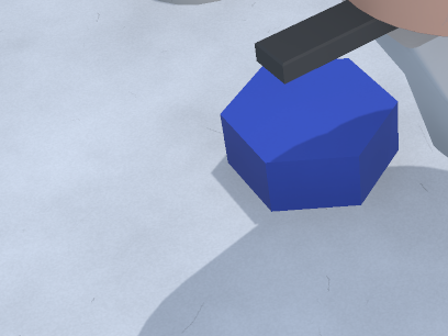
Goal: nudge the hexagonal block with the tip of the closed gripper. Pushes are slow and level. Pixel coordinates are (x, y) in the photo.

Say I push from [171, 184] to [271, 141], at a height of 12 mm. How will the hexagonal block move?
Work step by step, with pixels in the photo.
In the photo, it goes mostly right.
The center of mass is at [311, 132]. Projected to the push's height, it's at [310, 126].
The push's line passes through the center of mass.
Pushing right, through the center of mass, slides it with almost no turn.
Answer: It slides along with almost no turn.
